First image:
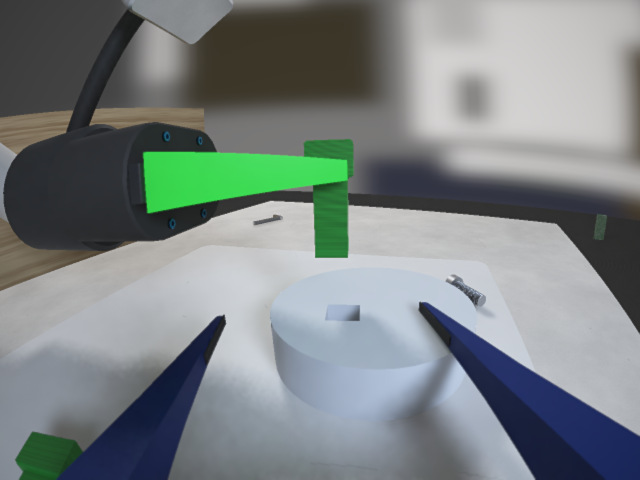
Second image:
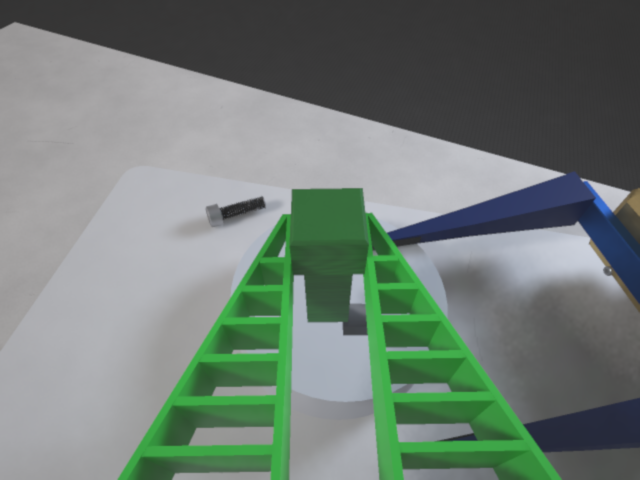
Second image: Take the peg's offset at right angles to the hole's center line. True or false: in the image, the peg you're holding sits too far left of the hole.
True
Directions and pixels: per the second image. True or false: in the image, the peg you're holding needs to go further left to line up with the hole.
False
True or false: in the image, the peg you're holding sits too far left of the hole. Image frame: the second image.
True
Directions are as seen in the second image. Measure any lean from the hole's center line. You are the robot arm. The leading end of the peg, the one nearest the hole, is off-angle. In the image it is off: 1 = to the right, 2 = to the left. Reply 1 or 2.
1
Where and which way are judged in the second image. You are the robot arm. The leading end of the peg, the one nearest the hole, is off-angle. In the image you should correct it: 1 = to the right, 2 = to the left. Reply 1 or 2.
2
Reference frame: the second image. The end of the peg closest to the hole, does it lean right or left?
It leans right.
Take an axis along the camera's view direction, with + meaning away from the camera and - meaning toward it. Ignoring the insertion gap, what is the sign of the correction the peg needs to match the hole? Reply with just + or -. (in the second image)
+
